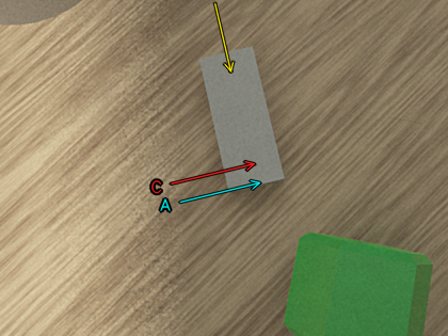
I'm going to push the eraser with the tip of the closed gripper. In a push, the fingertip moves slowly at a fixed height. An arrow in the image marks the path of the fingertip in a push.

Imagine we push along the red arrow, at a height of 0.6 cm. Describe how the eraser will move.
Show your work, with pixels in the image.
The push goes from [170, 183] to [254, 163].
In the image, it goes mostly right.
The center of mass is at [242, 120].
The push's line passes below the center of mass.
Pushing right, below the center of mass, turns it counterclockwise.
Answer: It slides, and turns counterclockwise by about 25° (seen from above).
